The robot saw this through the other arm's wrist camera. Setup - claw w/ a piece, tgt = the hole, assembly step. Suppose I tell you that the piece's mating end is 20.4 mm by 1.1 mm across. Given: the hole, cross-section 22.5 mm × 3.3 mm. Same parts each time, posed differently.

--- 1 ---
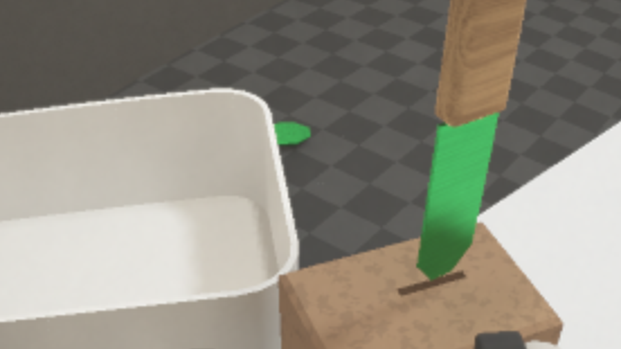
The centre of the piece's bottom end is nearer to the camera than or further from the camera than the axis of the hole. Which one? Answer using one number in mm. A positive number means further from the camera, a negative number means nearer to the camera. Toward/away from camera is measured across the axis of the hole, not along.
-1.7
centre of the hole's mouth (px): (432, 283)
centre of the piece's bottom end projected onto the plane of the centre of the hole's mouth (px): (439, 288)
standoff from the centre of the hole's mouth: 5.4 mm

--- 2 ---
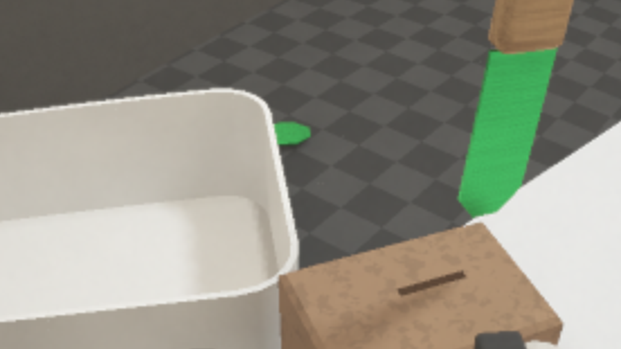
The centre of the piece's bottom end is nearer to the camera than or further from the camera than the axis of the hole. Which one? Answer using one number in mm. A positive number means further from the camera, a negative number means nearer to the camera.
8.3
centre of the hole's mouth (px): (432, 283)
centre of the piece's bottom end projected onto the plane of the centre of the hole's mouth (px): (474, 271)
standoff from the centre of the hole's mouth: 22.4 mm

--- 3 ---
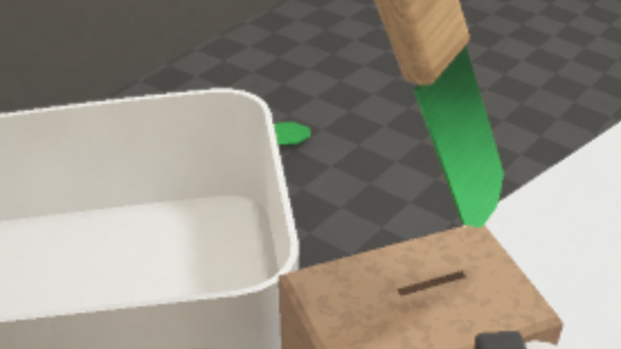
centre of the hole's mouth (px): (432, 283)
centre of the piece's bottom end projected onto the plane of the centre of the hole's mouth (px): (476, 287)
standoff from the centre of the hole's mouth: 27.3 mm

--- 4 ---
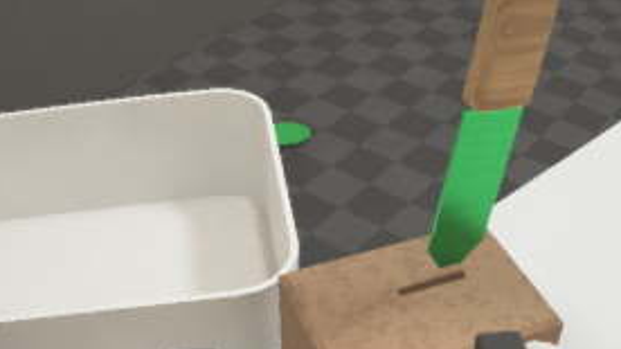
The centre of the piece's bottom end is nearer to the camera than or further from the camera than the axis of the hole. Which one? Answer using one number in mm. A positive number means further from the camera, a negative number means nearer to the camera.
6.6
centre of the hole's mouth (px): (432, 283)
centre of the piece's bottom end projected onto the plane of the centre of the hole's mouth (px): (448, 270)
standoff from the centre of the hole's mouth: 2.3 mm

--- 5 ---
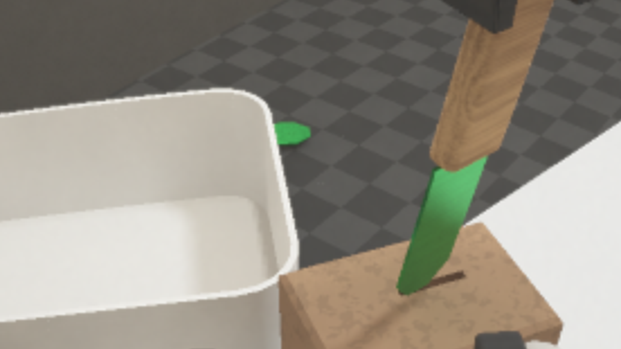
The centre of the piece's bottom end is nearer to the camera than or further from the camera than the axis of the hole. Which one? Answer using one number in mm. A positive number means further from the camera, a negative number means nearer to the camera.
-5.8
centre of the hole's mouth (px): (432, 283)
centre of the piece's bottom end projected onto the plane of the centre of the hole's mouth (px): (416, 294)
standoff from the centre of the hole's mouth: 2.3 mm

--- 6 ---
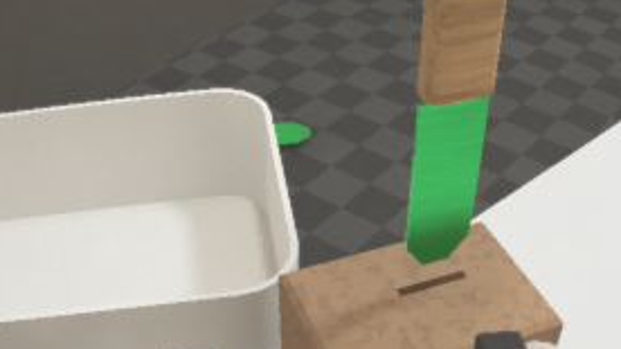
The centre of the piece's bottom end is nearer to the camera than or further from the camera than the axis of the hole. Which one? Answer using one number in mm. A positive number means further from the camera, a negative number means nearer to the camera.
0.0
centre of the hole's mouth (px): (432, 283)
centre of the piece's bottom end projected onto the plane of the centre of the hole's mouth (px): (432, 283)
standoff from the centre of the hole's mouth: 8.9 mm

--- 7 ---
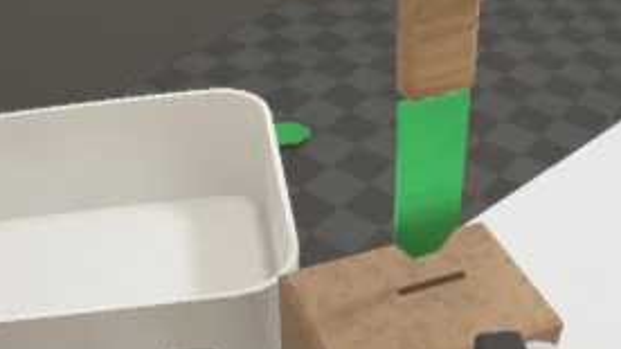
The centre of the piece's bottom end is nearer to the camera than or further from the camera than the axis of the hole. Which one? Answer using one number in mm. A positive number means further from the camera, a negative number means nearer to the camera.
1.0
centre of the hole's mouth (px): (432, 283)
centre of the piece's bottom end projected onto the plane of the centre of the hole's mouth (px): (422, 279)
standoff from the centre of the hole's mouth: 10.0 mm

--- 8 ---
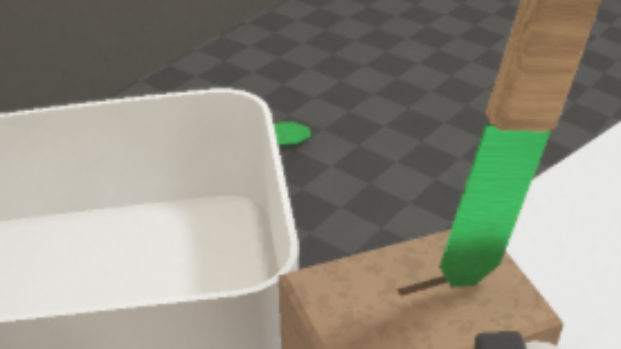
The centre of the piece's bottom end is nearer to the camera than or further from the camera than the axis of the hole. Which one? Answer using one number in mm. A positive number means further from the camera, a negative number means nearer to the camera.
-0.2
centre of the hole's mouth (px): (432, 283)
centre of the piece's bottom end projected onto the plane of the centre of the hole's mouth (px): (462, 288)
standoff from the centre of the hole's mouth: 0.9 mm
